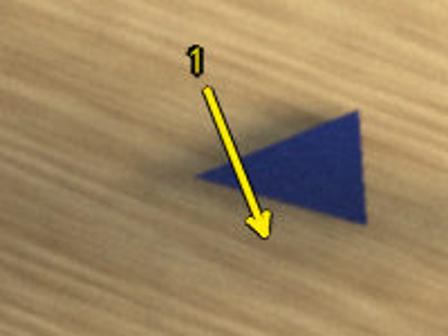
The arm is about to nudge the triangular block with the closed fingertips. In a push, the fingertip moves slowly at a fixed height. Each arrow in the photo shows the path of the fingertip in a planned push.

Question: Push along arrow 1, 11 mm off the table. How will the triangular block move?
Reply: It slides, and turns counterclockwise by about 55° (seen from above).
